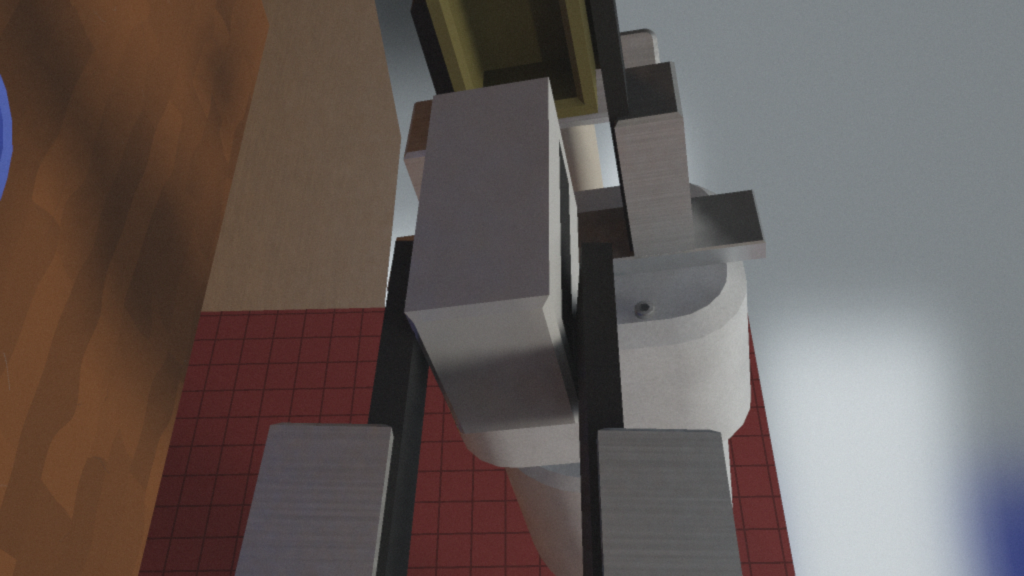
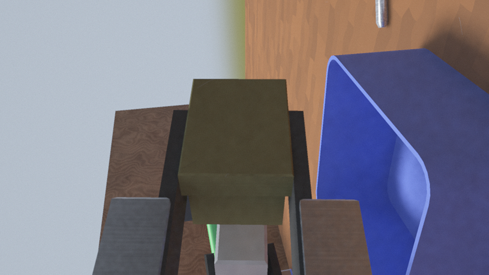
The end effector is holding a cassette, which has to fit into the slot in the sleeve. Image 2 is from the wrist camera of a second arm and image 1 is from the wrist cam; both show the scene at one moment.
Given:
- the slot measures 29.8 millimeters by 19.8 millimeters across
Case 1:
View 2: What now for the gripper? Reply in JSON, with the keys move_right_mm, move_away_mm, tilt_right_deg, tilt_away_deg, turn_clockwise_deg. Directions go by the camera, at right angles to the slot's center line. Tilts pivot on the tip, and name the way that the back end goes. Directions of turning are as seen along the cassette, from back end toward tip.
{"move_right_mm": -0.5, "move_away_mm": 2.8, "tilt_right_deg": 0, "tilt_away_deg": 0, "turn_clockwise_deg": 0}
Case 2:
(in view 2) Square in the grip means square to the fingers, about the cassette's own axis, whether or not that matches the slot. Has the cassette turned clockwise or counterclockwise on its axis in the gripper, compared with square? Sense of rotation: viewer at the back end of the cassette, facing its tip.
counterclockwise
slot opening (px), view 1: [513, 46]
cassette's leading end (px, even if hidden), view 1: [509, 150]
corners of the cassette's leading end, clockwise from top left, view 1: [441, 95], [543, 79], [569, 199], [480, 212]
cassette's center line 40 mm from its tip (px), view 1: [501, 332]
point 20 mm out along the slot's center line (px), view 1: [510, 112]
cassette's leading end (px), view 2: [241, 227]
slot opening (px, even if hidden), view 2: [239, 176]
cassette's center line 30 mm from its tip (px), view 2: [242, 266]
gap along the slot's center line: 0.0269 m
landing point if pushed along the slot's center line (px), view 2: [240, 183]
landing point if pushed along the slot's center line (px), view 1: [513, 58]
